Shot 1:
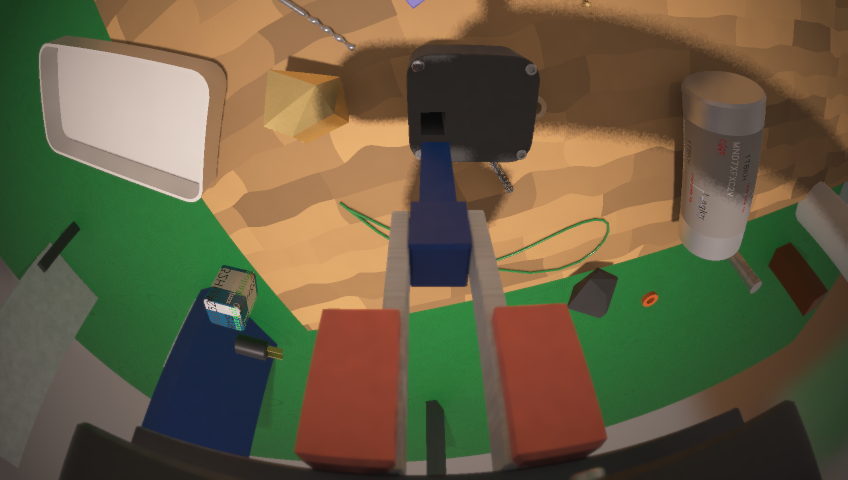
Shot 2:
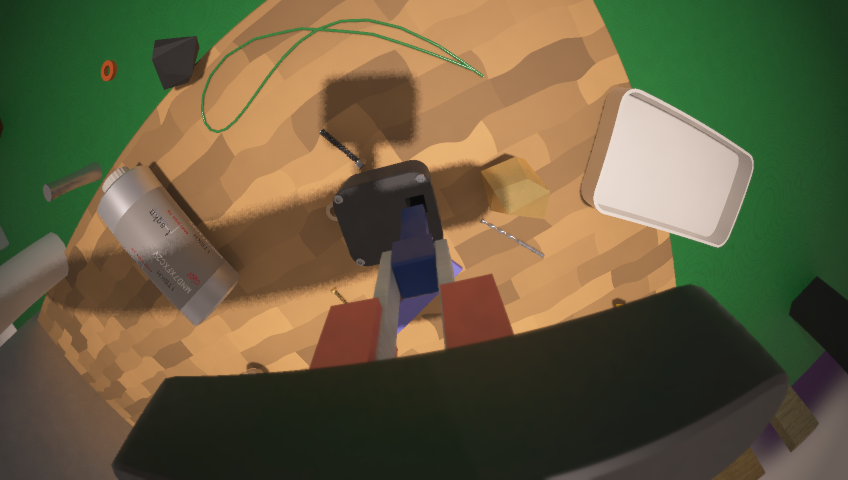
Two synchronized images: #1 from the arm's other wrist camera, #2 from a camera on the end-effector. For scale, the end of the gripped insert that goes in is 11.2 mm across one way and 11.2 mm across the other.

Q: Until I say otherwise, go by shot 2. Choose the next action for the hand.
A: Shift the gripped insert 0.7 mm right and 3.3 mm away from the camera. Then guide it straight in.
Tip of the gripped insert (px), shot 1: x=435, y=154
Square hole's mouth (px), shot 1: x=433, y=123
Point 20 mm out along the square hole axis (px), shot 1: x=434, y=139
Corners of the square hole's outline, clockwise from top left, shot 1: x=420, y=112, x=445, y=112, x=445, y=134, x=420, y=135
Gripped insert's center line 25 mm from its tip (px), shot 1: x=436, y=186
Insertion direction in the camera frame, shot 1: [0.00, -0.64, 0.76]
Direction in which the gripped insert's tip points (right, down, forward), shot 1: [0.02, -0.65, 0.76]
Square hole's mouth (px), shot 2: x=416, y=205
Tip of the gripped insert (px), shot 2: x=415, y=216
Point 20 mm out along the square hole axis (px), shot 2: x=416, y=217
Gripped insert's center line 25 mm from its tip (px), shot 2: x=415, y=234
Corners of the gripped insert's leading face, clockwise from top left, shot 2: x=402, y=208, x=422, y=204, x=427, y=223, x=407, y=228
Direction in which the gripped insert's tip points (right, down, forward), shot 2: [-0.02, -0.41, 0.91]
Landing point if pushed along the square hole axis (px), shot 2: x=415, y=200
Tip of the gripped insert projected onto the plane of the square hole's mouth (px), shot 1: x=432, y=130
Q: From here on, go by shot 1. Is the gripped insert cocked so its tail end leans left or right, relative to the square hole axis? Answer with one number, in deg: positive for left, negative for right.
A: +1
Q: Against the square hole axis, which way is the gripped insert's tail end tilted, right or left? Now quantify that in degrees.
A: 1° left
